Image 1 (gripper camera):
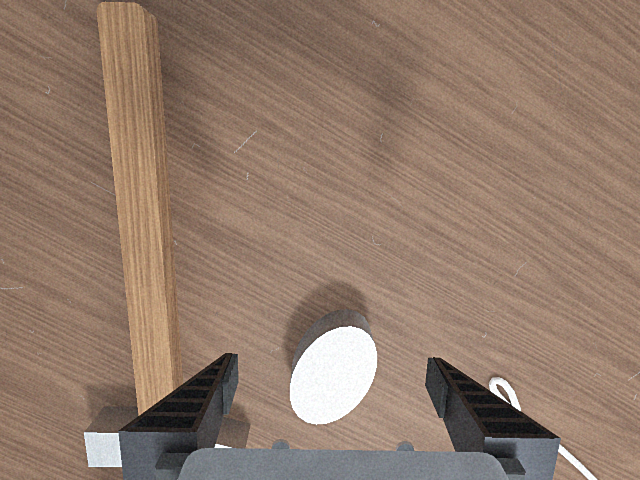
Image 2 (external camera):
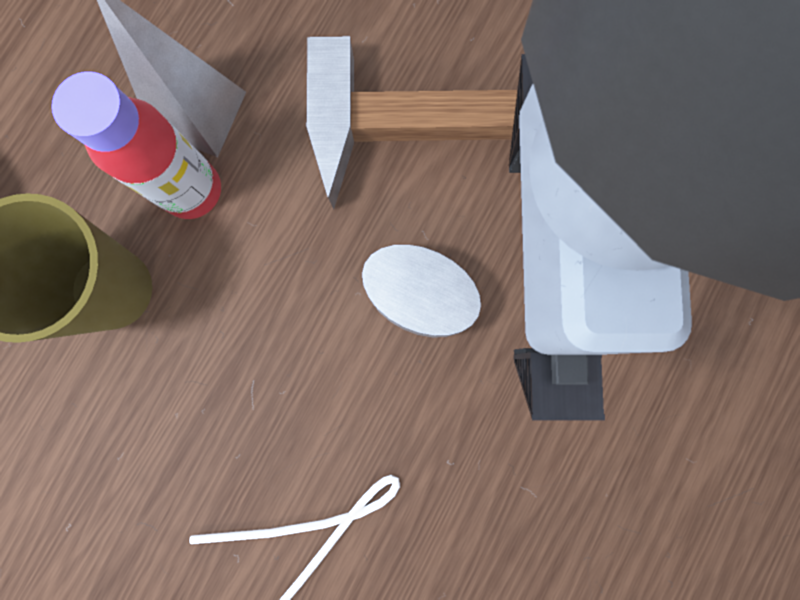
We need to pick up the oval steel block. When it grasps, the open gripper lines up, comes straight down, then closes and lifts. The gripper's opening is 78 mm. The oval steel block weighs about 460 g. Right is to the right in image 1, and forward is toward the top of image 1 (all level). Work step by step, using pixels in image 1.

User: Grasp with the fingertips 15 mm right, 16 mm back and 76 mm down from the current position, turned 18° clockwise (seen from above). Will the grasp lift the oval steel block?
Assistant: Open fingertips: (290, 302) and (411, 342)
Their height above the table: 11 mm
Way in: clear.
The fingers overlap it by 13 mm from their tips.
They meet a corner or a slope.
That's too steep for friction to hold.
Answer: No.
